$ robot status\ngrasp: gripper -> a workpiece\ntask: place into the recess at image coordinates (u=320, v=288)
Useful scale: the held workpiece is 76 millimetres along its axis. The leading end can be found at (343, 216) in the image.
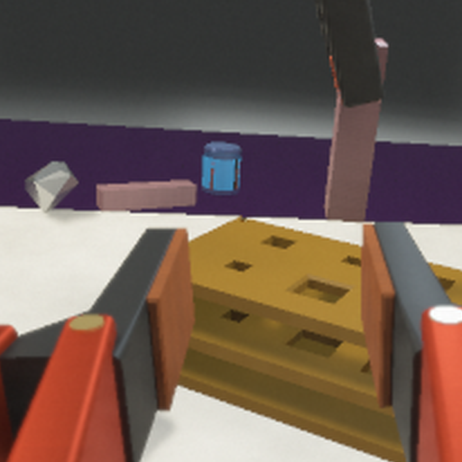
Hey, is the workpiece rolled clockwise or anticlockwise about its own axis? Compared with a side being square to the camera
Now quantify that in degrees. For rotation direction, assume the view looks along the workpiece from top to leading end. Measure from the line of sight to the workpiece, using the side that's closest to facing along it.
Hard to tell from this view: somewhere between 3.0 deg anticlockwise and 31.0 deg anticlockwise. A closer look or another angle would help.
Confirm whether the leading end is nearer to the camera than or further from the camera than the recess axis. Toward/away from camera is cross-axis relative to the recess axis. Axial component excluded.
Further
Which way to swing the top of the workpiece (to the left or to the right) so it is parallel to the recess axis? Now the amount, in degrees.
Left, 0.3 deg
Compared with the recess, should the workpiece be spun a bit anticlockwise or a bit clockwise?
clockwise
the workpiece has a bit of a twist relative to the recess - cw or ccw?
ccw
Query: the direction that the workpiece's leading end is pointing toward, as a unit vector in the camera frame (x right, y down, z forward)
[-0.09, 0.93, 0.36]
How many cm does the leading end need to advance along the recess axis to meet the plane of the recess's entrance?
2.73 cm
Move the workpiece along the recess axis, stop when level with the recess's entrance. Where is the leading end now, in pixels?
(336, 273)
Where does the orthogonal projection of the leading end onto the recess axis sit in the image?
(327, 228)
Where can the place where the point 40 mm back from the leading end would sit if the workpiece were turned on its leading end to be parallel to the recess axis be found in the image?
(354, 126)
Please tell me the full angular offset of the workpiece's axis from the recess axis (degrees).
2.1 deg
